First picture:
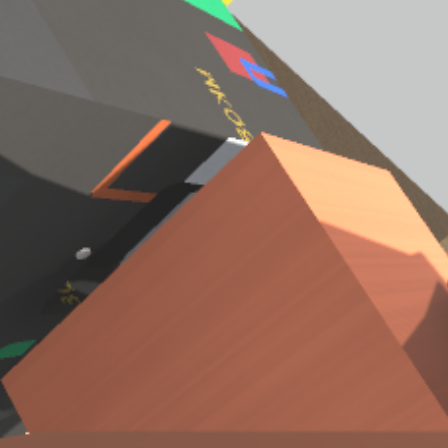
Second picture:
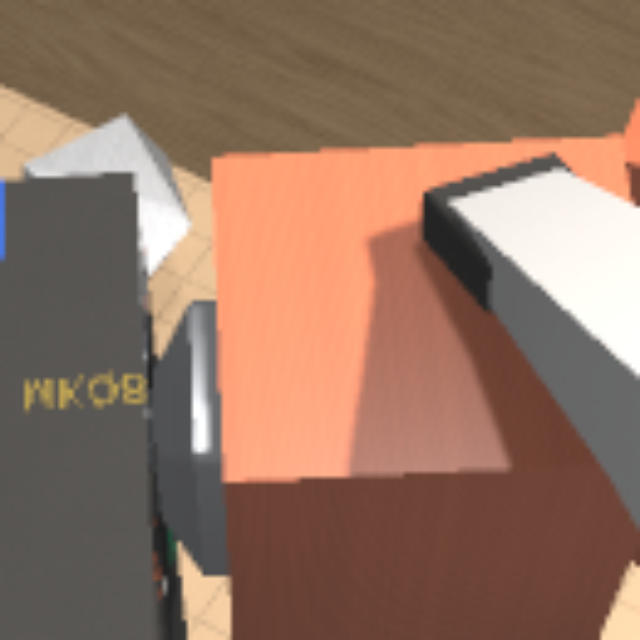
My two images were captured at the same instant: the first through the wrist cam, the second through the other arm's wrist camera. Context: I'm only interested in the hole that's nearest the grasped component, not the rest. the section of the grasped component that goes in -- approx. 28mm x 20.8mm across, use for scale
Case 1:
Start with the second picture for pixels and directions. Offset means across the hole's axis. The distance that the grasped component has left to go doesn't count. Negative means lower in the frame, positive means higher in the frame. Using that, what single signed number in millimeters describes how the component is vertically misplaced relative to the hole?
+3.4 mm
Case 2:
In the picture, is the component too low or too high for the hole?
It's too high in the picture.
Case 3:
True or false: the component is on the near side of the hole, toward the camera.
True
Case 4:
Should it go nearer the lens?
No
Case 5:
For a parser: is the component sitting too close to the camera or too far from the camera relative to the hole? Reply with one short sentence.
It is too close to the camera.
